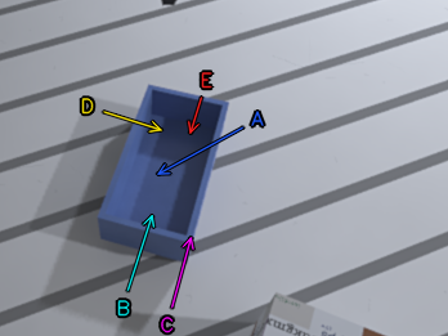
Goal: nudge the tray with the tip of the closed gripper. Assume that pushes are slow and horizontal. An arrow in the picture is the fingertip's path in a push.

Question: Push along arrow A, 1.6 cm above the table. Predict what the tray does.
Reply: It slides, and turns counterclockwise by about 20° (seen from above).
